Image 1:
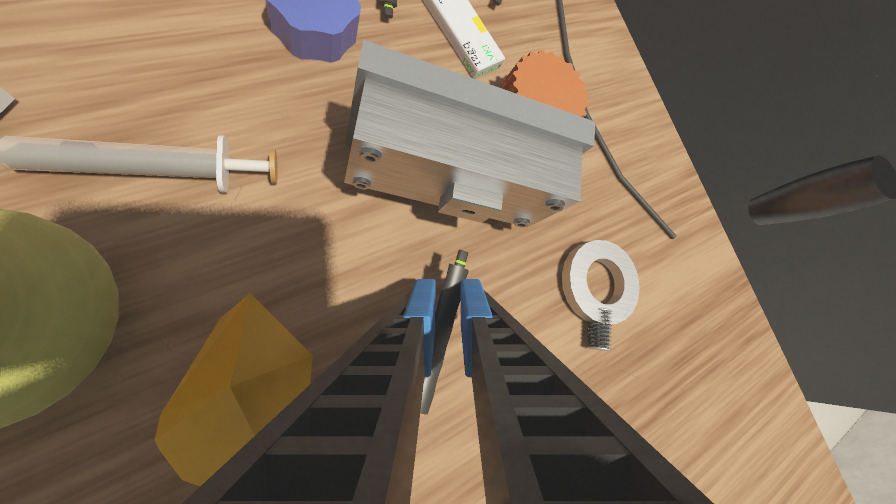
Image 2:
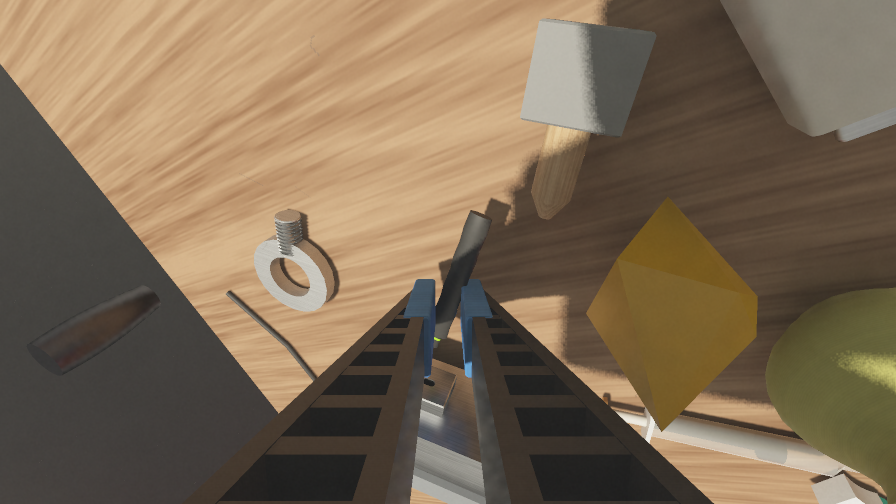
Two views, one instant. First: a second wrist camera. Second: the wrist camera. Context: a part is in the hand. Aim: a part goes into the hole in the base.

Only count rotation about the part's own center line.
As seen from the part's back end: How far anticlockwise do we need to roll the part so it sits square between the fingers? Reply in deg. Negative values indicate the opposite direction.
21.1
